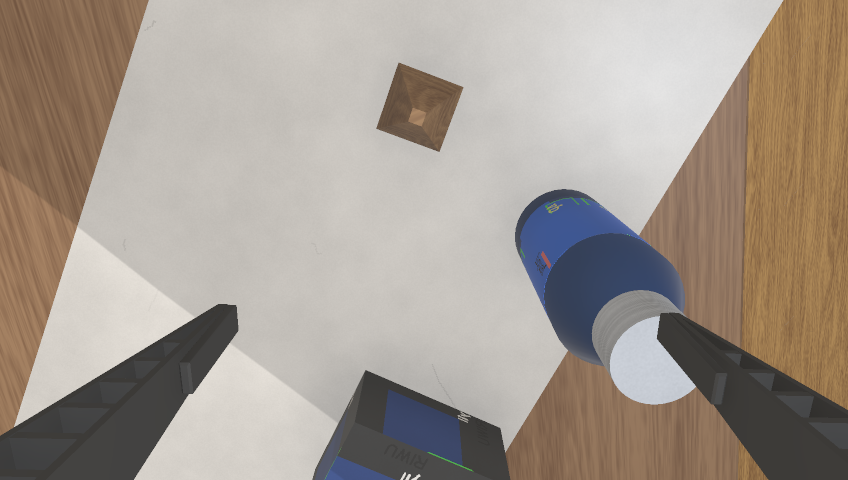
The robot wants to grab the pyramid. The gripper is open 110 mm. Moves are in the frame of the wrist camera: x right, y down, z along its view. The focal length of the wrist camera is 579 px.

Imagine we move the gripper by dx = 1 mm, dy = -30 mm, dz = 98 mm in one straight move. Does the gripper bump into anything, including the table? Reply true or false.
true
